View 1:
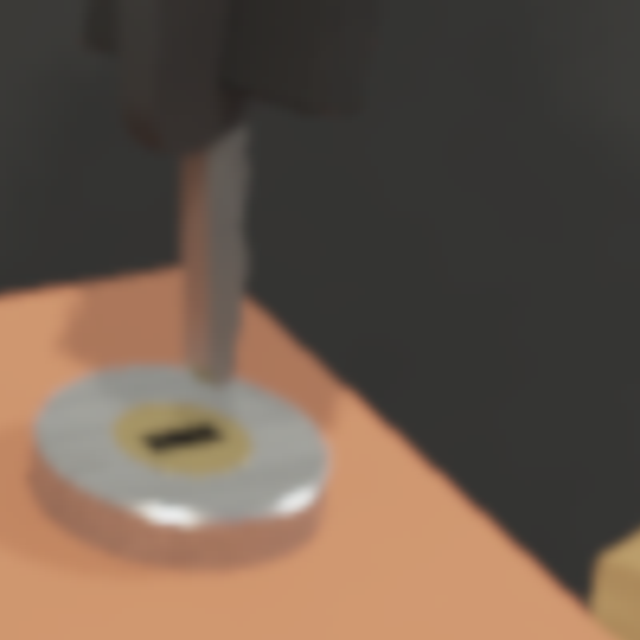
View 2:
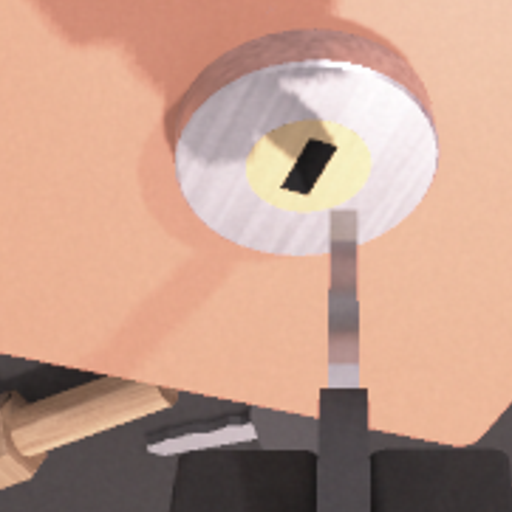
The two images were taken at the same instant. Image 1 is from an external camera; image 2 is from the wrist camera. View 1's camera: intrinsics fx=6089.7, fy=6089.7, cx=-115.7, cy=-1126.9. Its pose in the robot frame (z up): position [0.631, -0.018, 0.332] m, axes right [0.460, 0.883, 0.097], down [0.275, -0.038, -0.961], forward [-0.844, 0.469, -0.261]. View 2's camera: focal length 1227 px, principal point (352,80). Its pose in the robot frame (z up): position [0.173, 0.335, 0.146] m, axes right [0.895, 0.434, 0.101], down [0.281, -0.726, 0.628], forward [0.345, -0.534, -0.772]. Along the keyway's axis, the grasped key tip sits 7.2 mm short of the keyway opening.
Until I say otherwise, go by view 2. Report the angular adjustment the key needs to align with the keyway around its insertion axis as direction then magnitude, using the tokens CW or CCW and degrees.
CW 26
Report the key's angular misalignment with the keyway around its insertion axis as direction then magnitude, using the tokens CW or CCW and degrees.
CCW 26
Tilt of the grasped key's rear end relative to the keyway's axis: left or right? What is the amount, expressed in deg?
6° left
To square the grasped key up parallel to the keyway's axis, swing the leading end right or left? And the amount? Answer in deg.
6° left
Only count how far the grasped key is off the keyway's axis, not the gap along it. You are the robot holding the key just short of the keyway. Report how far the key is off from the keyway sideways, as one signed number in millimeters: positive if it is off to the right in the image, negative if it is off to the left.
+2.9 mm
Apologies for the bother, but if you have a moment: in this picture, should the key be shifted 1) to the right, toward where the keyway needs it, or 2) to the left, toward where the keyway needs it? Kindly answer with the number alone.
2
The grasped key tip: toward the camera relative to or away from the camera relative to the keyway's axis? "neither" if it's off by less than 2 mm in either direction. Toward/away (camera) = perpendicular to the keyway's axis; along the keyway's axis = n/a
neither
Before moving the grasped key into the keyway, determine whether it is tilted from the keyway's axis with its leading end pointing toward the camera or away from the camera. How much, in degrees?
2° toward
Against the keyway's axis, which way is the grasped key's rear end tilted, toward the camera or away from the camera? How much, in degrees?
2° away
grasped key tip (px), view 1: (215,380)
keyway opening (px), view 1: (182,438)
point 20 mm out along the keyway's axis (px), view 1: (206,240)
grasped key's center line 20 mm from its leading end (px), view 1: (217,177)
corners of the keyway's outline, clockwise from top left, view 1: (137,436), (208,423), (226,440), (155,454)
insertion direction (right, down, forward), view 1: [-0.10, 0.96, 0.26]
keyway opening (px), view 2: (308,167)
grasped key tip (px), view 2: (343,216)
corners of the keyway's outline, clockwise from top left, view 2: (309,137), (339,145), (308,195), (279,187)
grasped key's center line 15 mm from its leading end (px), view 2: (343,342)
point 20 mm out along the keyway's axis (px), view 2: (325,318)
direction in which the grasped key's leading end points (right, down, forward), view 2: [-0.01, -0.66, 0.75]
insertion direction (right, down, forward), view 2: [-0.10, -0.63, 0.77]
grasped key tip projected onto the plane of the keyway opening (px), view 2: (336,167)
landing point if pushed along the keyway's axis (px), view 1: (206,451)
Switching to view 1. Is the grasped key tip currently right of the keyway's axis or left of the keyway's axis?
right
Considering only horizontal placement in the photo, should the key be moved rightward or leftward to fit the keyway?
It should be moved leftward.
